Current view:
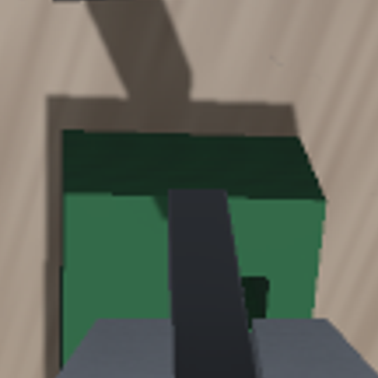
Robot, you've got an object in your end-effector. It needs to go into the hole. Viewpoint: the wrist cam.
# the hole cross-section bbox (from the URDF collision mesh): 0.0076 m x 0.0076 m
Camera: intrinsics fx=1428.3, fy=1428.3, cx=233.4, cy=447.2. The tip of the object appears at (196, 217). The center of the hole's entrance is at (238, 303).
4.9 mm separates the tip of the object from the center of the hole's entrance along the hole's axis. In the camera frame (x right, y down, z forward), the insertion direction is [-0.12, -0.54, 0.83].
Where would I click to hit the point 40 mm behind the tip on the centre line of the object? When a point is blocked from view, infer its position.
(208, 340)

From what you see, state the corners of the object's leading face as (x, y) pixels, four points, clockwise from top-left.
(167, 188), (226, 188), (226, 245), (167, 245)

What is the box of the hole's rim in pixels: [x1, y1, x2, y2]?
[207, 276, 270, 329]

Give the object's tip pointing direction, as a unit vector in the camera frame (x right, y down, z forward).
[-0.05, -0.44, 0.90]

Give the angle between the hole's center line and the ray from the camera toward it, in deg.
28 deg

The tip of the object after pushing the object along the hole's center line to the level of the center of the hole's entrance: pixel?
(193, 201)

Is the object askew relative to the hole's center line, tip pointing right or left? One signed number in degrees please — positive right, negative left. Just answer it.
2

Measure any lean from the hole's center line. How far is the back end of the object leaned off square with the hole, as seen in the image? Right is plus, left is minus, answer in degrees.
-2°

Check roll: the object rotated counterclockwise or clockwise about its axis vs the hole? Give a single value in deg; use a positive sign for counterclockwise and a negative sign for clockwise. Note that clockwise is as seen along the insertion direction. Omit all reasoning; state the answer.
3

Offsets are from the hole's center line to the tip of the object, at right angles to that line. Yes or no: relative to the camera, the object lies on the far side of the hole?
No

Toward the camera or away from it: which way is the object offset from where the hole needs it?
Toward

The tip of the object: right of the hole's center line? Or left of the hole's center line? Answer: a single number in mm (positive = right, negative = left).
-3

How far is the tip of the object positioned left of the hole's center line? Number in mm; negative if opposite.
3

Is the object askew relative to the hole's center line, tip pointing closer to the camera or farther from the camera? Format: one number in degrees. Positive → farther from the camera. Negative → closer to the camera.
8

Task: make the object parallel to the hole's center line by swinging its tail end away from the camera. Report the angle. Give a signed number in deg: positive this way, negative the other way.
8
